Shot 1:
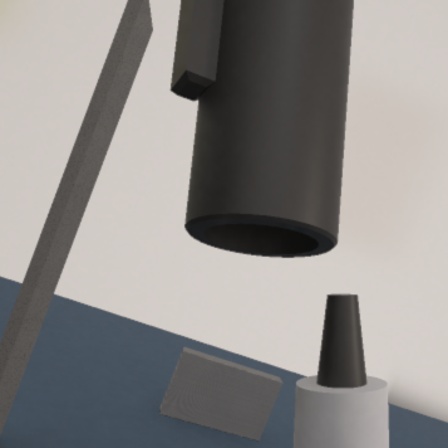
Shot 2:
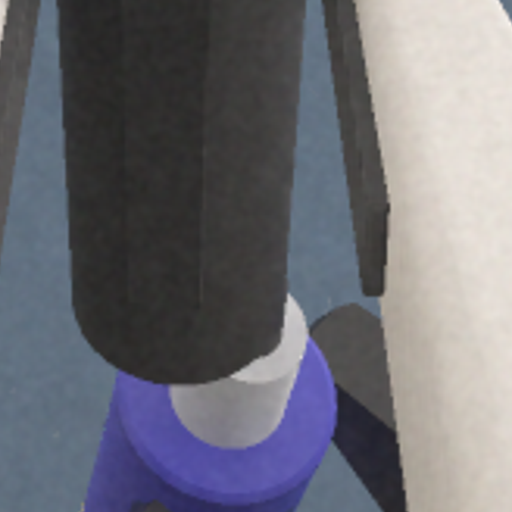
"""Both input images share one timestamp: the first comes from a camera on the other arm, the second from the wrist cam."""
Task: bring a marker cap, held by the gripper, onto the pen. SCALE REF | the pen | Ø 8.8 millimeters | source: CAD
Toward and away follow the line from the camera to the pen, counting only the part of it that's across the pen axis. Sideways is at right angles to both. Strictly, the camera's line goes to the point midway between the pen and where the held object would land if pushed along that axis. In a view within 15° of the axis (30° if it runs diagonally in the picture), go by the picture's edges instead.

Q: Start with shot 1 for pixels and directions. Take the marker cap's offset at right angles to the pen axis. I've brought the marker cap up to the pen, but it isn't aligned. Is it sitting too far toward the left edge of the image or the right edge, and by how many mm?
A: The left edge, 7.1 mm
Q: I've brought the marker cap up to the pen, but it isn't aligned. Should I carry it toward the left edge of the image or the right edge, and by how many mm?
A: The right edge, 7.1 mm
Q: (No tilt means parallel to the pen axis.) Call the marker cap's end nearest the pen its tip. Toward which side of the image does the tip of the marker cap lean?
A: Left
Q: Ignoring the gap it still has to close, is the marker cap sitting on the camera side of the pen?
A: No
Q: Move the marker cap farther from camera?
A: No
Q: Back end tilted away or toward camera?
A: away
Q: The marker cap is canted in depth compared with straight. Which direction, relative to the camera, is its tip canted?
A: Toward the camera
